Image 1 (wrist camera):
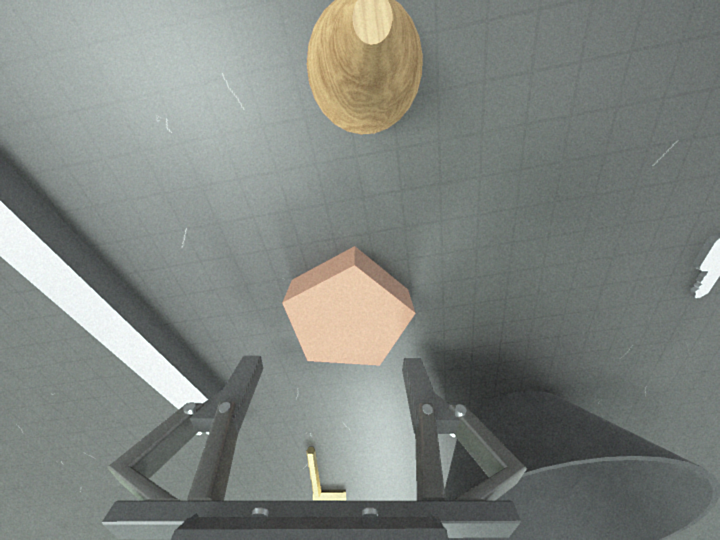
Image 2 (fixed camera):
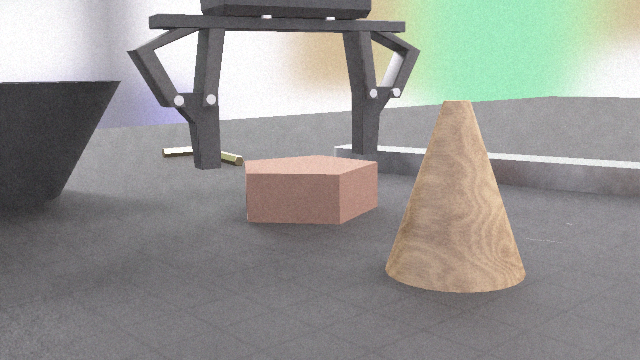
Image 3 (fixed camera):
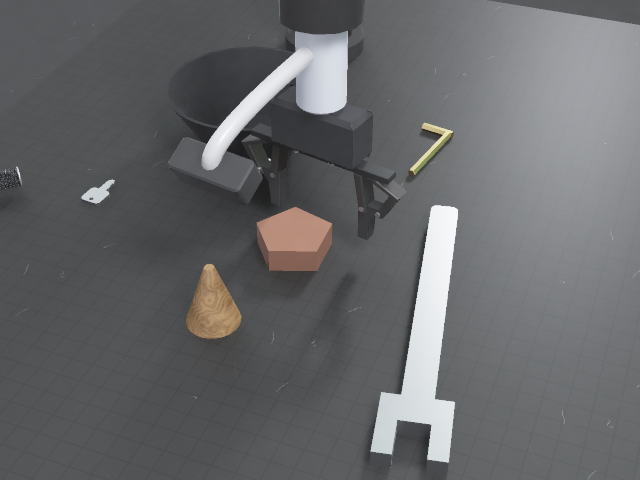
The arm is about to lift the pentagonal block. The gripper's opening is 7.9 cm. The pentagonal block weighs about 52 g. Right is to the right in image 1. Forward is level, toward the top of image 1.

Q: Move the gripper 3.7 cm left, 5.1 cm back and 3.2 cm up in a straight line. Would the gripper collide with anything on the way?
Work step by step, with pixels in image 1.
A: Path of the gripper's tip: (333, 363) to (265, 475)
Height above the table: 1.9 cm to 5.1 cm
Nothing is in the way.
Answer: No.
